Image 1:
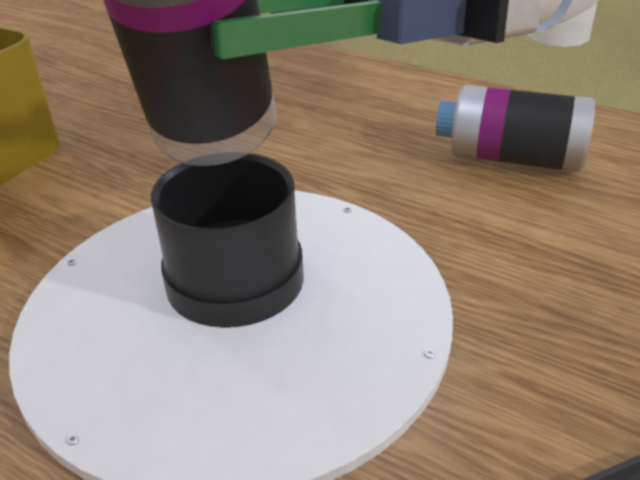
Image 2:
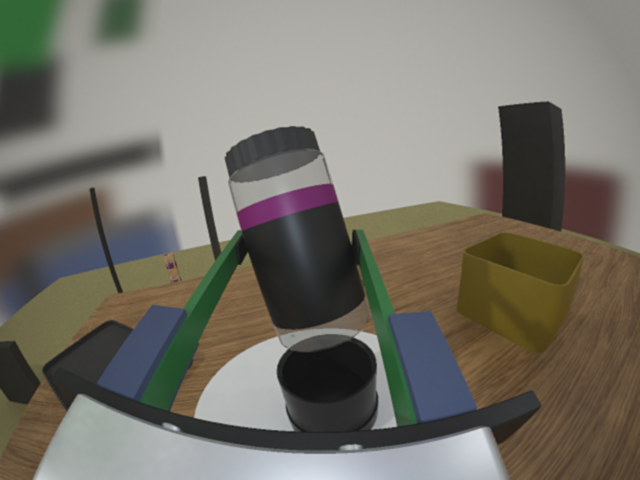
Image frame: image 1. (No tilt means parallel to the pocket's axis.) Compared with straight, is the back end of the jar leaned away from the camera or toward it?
Toward the camera
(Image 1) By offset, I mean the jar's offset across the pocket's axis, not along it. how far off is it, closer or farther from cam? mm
farther, 3.1 mm
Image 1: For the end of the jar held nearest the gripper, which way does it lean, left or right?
left
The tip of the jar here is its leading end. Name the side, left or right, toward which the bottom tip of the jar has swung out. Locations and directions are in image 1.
right
